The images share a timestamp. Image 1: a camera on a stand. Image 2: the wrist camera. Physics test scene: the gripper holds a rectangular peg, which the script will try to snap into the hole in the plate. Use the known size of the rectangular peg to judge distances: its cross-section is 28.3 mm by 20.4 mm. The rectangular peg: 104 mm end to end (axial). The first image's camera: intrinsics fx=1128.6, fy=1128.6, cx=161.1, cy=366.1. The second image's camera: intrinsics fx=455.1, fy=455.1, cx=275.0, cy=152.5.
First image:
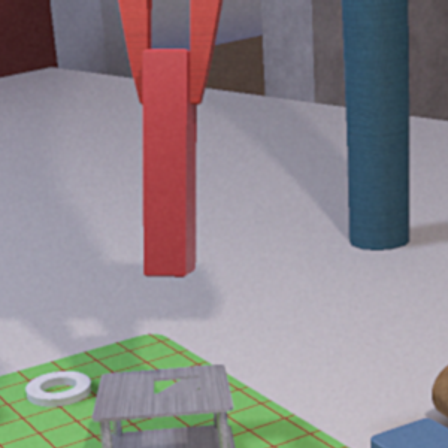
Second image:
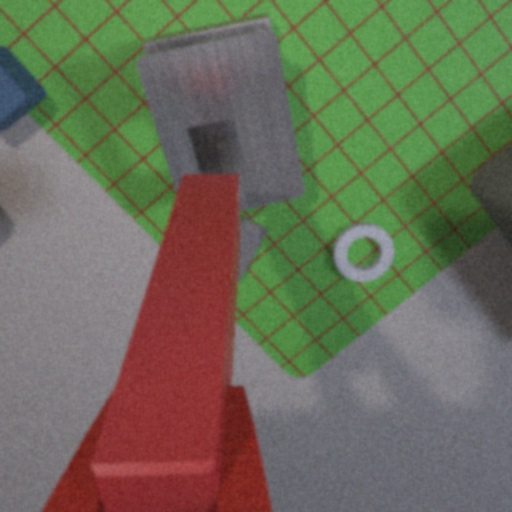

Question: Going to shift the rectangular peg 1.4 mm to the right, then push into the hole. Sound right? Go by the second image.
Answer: No. Tilt the rectangular peg's tail end 4 degrees to the right and 3 degrees toward the viewer, pivoting on its tip. Twist it 11 degrees anticlockwise, as seen from its tail end. Then make that move, and slide it straight in.
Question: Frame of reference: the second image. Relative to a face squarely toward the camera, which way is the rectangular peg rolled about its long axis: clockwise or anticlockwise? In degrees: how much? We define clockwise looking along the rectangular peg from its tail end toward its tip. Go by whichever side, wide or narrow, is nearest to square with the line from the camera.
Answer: 11 degrees anticlockwise
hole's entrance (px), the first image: (176, 384)
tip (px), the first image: (170, 274)
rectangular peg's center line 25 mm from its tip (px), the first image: (170, 221)
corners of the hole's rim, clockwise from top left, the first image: (154, 378), (198, 374), (200, 389), (153, 393)
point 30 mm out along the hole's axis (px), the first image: (171, 324)
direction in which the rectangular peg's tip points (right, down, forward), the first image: [0.00, 0.98, 0.20]
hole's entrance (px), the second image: (217, 151)
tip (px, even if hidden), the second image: (213, 205)
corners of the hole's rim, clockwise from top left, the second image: (186, 128), (233, 118), (246, 174), (202, 184)
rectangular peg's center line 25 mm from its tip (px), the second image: (206, 245)
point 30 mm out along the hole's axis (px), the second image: (217, 178)
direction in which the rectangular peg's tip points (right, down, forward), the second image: [-0.03, -0.42, 0.90]
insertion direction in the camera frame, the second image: [-0.11, -0.38, 0.92]
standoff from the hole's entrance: 55.0 mm
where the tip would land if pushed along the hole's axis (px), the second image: (214, 151)
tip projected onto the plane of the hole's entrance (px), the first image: (179, 384)
